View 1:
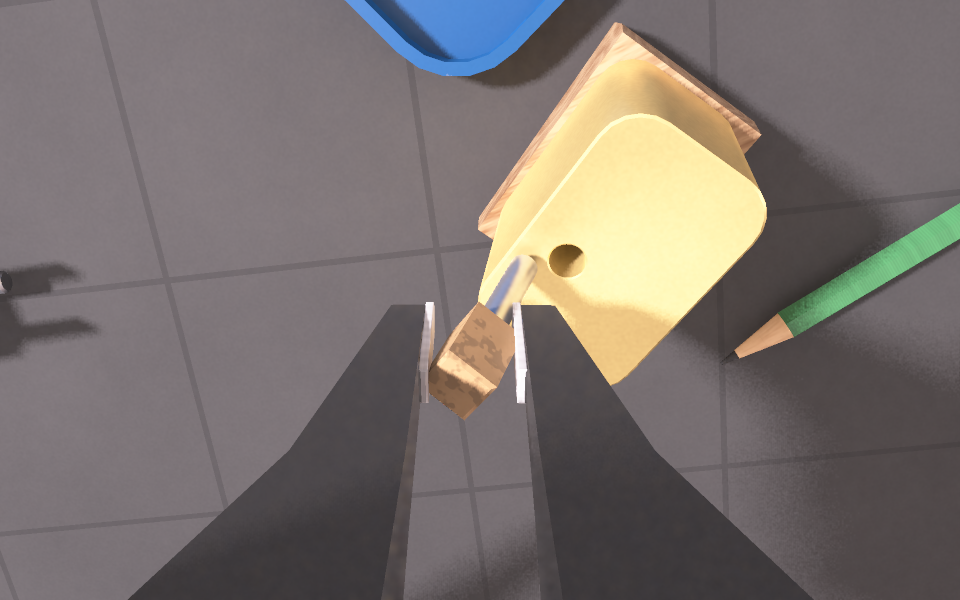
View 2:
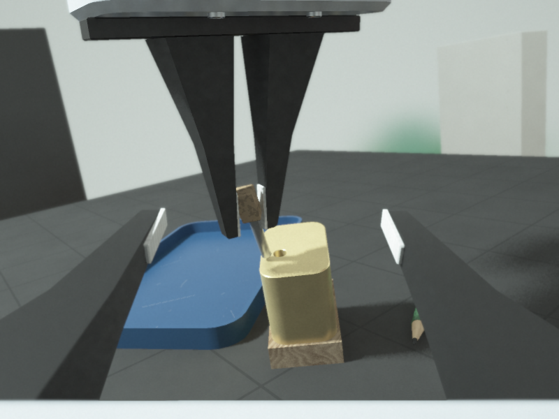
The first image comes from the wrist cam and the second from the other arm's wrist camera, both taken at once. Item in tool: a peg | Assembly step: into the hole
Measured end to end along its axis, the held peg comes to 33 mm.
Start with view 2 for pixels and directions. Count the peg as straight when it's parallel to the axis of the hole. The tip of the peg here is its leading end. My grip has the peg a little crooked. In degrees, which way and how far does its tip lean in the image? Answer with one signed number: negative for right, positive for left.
-8°

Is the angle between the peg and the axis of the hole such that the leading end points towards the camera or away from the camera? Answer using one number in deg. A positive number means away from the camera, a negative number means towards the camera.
6

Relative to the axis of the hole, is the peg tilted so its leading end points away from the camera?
Yes

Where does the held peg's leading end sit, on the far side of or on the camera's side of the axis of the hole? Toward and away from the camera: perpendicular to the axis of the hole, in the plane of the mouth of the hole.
Camera's side
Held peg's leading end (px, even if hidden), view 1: [524, 265]
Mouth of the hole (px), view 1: [567, 261]
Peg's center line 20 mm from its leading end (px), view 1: [487, 331]
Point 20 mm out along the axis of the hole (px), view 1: [562, 326]
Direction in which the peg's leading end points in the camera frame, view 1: [0.30, -0.49, 0.82]
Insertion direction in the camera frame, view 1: [0.12, -0.48, 0.87]
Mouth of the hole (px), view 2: [280, 253]
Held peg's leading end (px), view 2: [267, 256]
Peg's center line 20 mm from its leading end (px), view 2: [253, 218]
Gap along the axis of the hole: 1.5 mm
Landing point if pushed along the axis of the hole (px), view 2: [267, 259]
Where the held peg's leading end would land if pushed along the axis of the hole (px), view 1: [525, 261]

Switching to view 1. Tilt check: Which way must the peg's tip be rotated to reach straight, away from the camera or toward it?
The tip must be rotated 3° away from the camera.

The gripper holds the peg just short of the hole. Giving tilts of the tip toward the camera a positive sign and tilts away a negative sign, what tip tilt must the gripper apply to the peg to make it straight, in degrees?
-3°

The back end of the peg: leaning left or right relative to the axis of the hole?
Left

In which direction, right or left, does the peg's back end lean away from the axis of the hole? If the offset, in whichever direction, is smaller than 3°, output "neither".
Left
